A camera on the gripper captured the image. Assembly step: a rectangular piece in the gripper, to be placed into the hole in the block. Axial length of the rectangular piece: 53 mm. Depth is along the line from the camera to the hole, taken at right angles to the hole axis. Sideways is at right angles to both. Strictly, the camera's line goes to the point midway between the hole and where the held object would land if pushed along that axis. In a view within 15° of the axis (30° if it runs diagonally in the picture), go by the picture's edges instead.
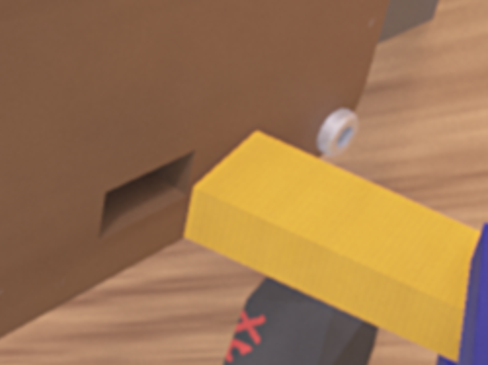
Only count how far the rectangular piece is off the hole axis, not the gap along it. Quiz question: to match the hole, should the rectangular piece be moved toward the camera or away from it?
Away from it
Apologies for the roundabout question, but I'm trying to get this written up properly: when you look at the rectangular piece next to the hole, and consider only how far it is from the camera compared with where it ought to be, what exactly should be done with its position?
Move it farther from the camera
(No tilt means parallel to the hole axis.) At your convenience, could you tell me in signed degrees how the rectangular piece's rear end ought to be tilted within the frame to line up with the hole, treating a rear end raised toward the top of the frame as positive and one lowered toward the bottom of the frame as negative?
-9°
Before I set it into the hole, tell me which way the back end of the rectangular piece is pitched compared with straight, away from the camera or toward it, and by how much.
Away from the camera by 10°
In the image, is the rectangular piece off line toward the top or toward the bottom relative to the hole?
Toward the top
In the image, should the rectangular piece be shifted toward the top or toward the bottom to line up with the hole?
Toward the bottom
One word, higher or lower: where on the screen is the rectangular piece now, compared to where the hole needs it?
higher
